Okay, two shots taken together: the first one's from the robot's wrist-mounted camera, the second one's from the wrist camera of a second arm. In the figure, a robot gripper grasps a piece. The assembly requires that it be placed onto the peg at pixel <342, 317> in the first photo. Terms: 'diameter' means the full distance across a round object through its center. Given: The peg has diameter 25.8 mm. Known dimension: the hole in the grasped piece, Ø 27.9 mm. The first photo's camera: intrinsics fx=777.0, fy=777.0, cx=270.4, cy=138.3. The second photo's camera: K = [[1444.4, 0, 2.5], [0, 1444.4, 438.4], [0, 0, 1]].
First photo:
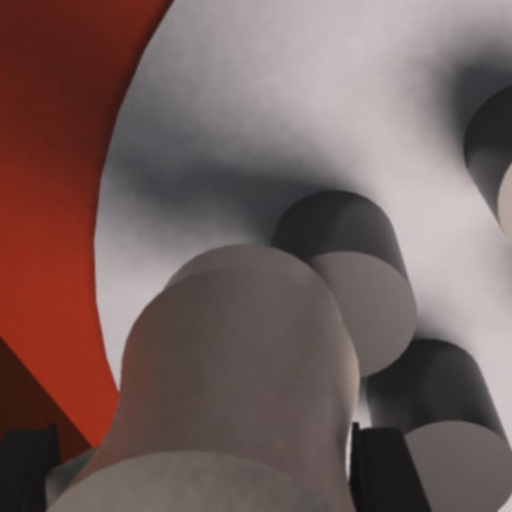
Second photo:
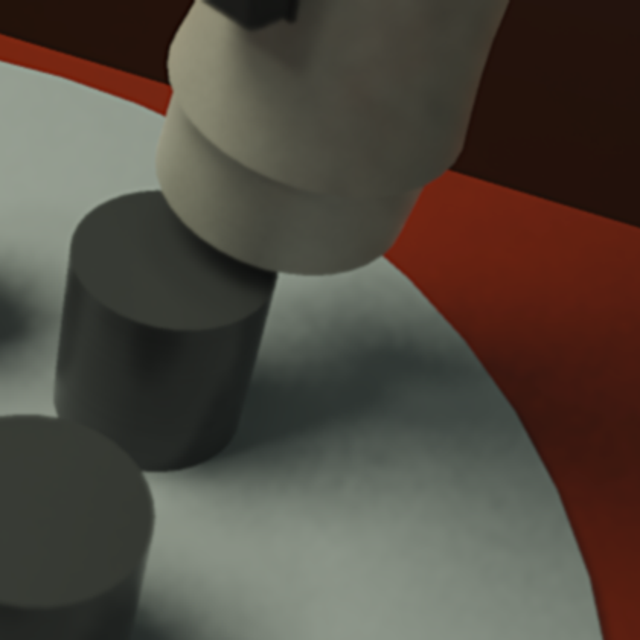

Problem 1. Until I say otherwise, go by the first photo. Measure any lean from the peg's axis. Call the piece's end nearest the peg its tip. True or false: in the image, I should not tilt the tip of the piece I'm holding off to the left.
False
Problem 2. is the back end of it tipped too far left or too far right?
left
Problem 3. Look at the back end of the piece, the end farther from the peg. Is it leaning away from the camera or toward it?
Toward it
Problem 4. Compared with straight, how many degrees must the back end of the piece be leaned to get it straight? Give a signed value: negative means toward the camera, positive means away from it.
+7°
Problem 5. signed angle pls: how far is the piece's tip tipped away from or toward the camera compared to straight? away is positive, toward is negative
+7°
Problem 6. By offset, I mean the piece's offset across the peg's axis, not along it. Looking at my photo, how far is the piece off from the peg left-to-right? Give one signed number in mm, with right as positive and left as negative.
-16.4 mm
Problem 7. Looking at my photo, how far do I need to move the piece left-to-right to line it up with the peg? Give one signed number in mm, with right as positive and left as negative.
+16.4 mm
